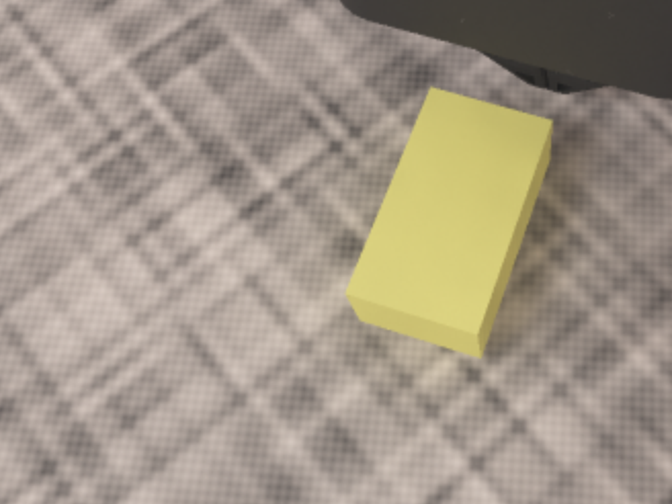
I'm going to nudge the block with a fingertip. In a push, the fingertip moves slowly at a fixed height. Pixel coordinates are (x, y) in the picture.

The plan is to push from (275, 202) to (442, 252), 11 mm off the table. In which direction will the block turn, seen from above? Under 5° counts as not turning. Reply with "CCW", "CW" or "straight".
CCW
